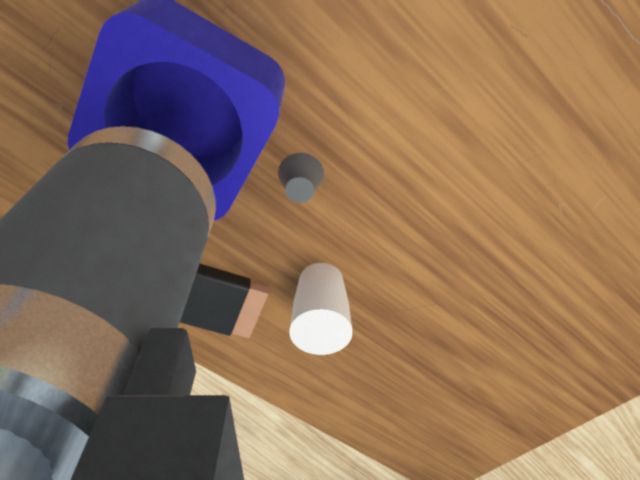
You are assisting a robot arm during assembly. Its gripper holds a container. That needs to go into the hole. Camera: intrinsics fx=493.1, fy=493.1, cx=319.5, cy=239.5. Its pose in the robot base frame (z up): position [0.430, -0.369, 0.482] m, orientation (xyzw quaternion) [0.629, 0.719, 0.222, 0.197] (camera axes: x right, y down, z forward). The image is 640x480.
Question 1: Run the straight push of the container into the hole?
Yes. It's lined up and straight, so slide it straight in.
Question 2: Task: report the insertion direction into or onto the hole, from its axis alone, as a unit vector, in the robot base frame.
[0.00, 0.00, -1.00]
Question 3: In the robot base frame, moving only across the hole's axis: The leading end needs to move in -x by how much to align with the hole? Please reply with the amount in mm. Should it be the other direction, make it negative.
2
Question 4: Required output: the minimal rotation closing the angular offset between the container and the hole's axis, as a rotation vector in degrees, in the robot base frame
[0, 0, 0]
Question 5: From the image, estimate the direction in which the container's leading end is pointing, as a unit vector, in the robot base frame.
[0.00, 0.00, -1.00]
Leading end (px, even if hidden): (142, 194)
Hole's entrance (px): (174, 131)
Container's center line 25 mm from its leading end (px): (111, 245)
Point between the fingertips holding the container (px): (40, 347)
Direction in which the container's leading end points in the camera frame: [0.00, -0.57, 0.82]
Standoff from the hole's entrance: 42 mm
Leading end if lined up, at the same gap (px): (137, 189)
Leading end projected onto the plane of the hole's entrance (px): (178, 136)
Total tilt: 0°
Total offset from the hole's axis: 2 mm
